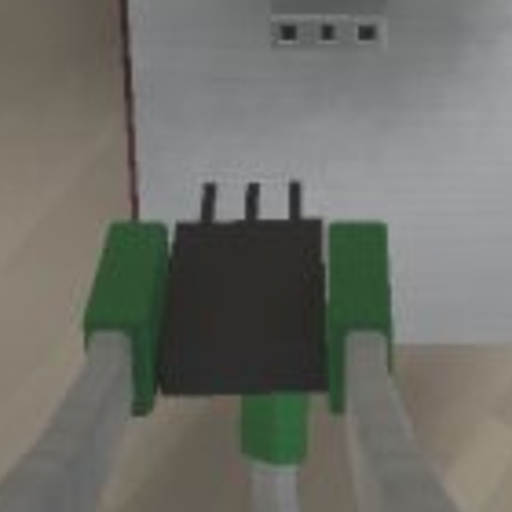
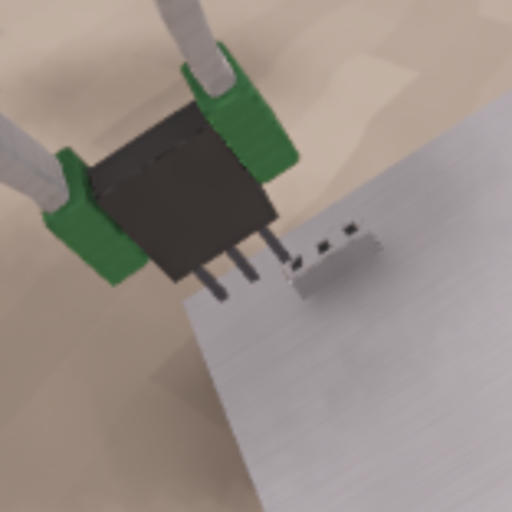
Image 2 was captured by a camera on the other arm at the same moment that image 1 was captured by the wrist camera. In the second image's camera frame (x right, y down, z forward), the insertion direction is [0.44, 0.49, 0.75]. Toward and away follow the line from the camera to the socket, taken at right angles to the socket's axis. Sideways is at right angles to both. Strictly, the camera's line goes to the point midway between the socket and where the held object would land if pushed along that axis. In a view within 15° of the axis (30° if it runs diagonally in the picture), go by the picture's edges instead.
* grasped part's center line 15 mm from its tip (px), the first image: (248, 271)
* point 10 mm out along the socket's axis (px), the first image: (326, 74)

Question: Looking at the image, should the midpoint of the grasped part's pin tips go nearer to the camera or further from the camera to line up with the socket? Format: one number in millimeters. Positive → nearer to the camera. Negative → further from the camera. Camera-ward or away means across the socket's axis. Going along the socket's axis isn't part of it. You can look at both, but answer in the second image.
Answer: -10

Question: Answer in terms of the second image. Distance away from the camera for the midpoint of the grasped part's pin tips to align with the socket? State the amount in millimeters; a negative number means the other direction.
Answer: 10

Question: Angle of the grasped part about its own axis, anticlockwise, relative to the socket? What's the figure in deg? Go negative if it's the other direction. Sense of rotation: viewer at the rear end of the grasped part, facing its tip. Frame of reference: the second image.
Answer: 1
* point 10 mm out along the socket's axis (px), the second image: (295, 210)

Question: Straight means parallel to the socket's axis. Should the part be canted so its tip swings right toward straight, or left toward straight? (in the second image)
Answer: Right

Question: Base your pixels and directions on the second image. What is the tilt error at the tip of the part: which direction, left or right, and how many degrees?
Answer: Left, 2°
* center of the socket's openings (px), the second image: (323, 246)
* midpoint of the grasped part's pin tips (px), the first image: (253, 187)
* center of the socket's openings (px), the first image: (327, 34)
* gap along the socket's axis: 15 mm
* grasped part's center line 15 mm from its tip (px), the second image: (202, 215)
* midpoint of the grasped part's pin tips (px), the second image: (254, 277)
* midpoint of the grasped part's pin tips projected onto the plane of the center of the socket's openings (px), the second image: (302, 329)
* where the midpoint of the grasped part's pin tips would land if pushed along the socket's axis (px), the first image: (261, 116)
